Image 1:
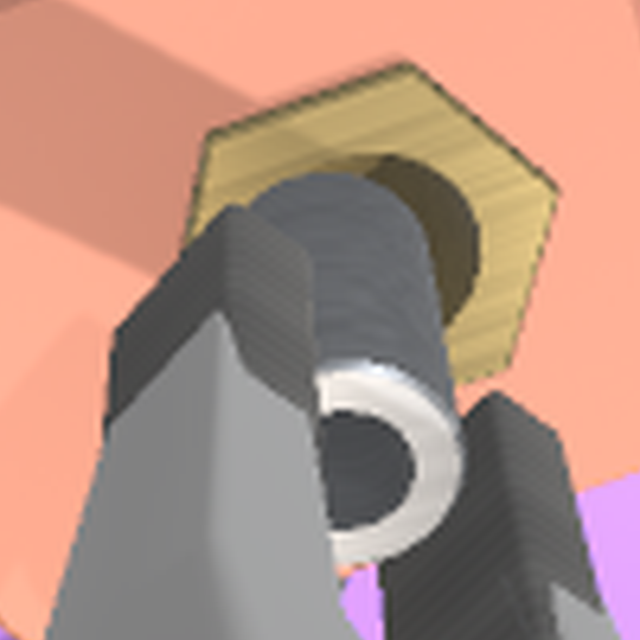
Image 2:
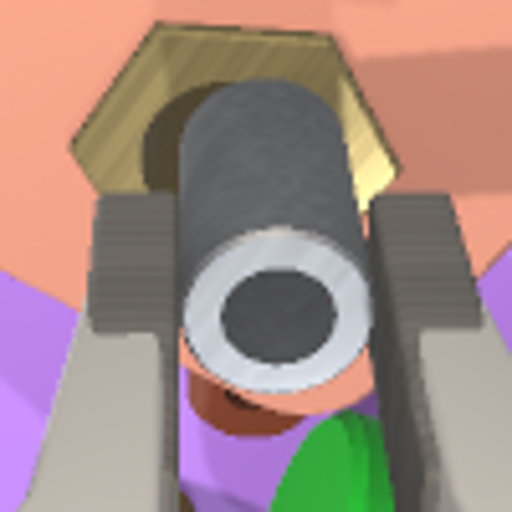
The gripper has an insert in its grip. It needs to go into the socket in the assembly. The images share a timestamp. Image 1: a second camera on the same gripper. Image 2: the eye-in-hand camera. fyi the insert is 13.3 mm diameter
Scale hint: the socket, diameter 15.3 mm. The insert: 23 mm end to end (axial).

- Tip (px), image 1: (325, 266)
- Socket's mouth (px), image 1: (365, 261)
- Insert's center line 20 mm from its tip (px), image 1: (340, 437)
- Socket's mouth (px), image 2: (234, 163)
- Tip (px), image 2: (263, 154)
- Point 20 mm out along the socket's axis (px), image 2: (222, 319)
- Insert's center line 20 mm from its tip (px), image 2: (276, 290)
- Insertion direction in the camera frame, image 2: [0.06, -0.59, 0.80]
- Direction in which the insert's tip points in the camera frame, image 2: [-0.01, -0.52, 0.85]
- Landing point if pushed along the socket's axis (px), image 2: (263, 148)
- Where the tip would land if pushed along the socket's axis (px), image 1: (323, 260)

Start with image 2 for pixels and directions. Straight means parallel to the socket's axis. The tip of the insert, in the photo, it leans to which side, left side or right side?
left

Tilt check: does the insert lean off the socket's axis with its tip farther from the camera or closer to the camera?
Farther

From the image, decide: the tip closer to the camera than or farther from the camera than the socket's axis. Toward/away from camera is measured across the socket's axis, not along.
Closer
